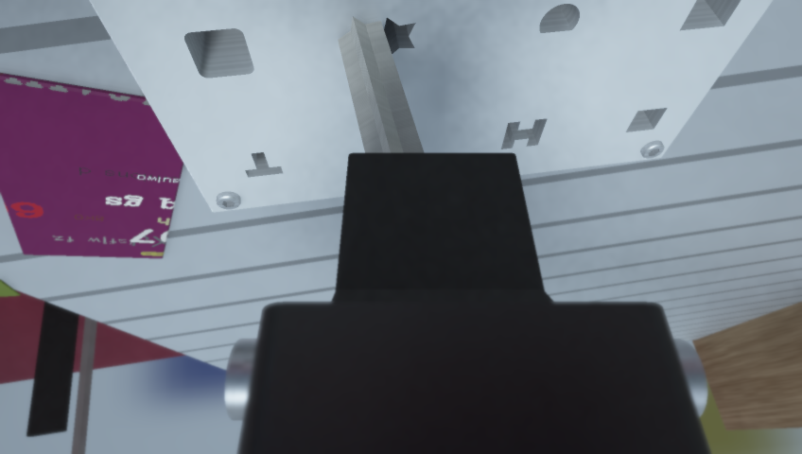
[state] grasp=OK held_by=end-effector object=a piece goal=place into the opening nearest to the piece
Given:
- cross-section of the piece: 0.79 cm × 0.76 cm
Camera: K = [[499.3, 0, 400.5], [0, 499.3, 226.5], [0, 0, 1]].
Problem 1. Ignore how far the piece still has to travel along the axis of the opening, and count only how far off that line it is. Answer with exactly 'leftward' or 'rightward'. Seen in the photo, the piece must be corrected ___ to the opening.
rightward

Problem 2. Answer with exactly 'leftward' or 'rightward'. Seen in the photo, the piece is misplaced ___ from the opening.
leftward

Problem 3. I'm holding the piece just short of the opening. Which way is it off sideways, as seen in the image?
Left.

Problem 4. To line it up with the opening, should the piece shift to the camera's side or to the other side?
the other side

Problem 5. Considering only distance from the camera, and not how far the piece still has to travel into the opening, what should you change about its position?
Move it farther from the camera

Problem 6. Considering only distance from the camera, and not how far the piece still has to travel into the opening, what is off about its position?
It is too close to the camera

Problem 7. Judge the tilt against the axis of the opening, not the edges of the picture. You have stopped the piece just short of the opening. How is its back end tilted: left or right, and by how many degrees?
Right, 4.0°

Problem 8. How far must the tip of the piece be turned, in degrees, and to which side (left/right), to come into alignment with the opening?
4.0 degrees, right

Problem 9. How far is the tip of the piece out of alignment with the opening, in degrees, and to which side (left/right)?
4.0 degrees, left
